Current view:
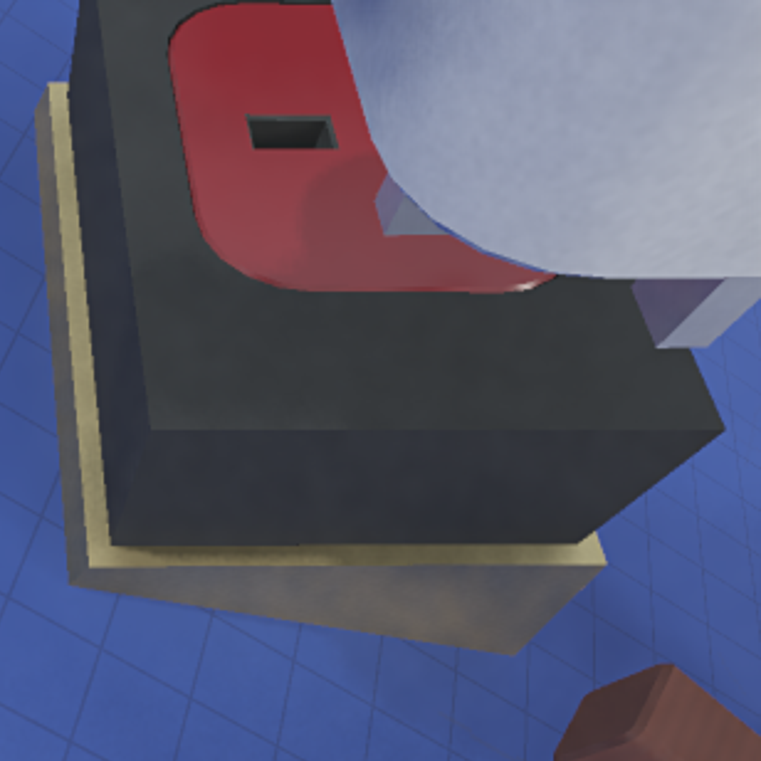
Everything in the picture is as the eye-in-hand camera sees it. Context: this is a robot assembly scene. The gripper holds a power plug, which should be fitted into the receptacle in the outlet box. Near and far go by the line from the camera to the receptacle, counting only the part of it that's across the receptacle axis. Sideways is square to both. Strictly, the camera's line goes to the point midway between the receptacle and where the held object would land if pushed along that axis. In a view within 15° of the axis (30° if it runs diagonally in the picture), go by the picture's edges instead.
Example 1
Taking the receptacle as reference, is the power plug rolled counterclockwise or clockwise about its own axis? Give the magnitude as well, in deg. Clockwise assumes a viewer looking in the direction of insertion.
0 degrees
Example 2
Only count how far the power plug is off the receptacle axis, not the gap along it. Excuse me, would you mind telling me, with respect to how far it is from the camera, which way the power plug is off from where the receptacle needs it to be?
Too near the camera
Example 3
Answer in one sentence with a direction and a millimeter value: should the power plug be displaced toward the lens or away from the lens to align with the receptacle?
It should be displaced 18.6 mm away from the lens.
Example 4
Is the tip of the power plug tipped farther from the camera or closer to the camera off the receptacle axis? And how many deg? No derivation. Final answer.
1 degree farther
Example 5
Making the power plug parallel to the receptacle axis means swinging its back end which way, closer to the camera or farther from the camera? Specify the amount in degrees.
1 degree farther
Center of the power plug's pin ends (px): [510, 221]
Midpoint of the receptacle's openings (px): [361, 132]
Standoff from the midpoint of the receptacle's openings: 10.7 mm
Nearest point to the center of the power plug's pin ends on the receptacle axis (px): [406, 35]
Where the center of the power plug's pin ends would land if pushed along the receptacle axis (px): [448, 309]
